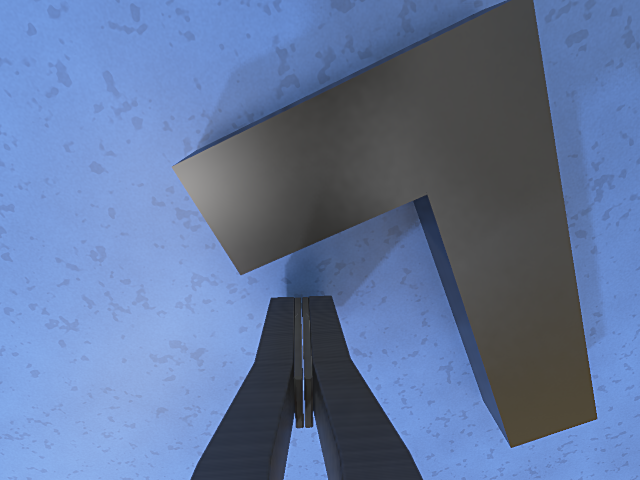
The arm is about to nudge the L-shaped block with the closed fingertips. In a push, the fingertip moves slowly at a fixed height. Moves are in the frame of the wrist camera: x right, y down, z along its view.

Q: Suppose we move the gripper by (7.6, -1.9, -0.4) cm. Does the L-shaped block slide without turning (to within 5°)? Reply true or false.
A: false
